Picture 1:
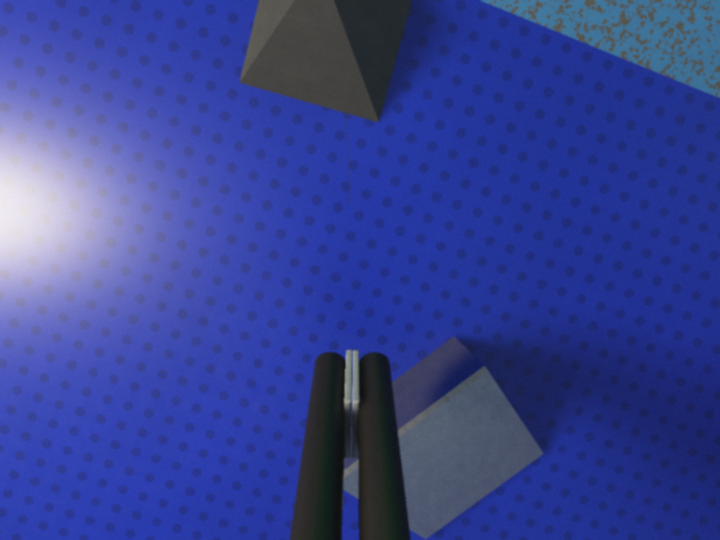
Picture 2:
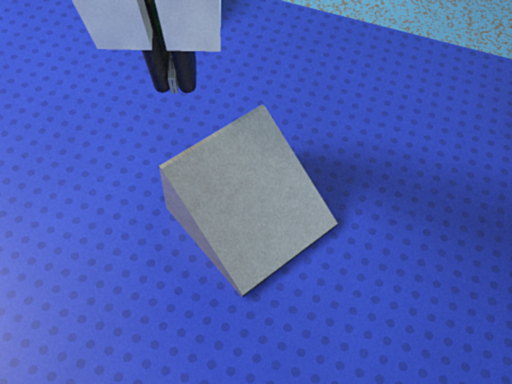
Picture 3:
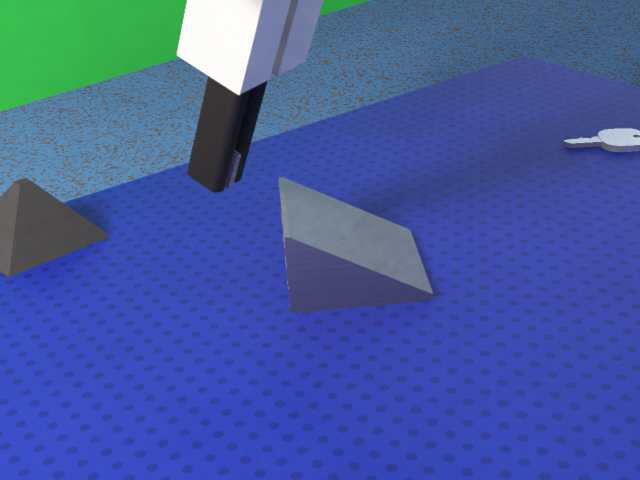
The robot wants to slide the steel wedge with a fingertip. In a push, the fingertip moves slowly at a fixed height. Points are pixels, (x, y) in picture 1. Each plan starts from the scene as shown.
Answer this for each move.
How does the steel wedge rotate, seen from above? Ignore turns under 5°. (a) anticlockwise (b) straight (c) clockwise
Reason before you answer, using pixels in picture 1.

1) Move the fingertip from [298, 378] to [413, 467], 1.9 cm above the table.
Center of mass: [432, 436]
Looking along the push, its line passes 1.0 cm right of the center of mass.
Pushing on the right turns it counterclockwise.
Answer: a

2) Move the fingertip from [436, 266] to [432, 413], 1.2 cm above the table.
Center of mass: [432, 436]
Looking along the push, its line passes 0.1 cm right of the center of mass.
The fingertip meets that side 38° from head-on, so it slides along it, and the force ends up left of the center of mass.
That turns it clockwise.
Answer: c
